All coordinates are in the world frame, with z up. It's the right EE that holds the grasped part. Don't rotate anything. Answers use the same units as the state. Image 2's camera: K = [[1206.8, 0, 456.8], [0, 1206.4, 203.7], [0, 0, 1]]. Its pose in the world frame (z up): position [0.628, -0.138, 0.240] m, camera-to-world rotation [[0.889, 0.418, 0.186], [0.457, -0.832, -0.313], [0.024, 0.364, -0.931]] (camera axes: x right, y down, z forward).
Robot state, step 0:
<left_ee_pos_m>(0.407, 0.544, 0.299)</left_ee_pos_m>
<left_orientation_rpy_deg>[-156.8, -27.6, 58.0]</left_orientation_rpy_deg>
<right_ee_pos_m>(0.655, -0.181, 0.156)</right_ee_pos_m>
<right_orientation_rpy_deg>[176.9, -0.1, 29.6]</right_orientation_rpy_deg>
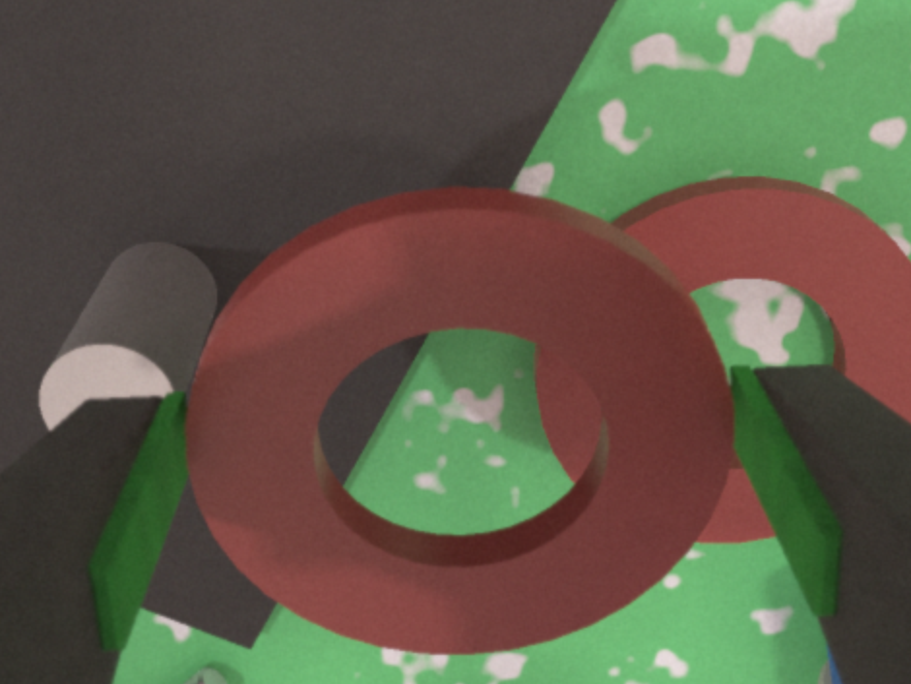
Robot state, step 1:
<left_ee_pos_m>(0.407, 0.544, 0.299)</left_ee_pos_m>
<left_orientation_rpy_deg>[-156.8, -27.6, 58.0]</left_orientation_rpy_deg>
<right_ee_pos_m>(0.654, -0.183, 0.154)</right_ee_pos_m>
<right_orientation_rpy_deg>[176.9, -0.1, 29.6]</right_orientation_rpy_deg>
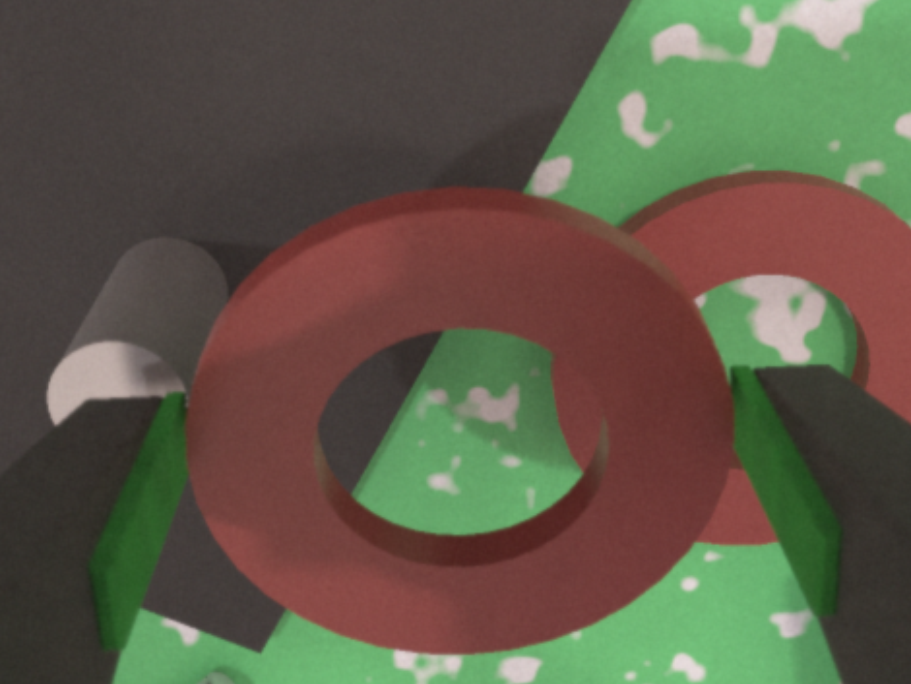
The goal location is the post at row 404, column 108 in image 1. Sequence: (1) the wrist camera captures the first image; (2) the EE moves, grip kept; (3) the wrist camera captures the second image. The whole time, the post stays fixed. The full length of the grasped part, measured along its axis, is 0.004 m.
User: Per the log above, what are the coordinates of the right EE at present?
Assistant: (0.654, -0.183, 0.154)
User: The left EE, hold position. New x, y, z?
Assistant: (0.407, 0.544, 0.299)
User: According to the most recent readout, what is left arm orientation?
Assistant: [-156.8, -27.6, 58.0]
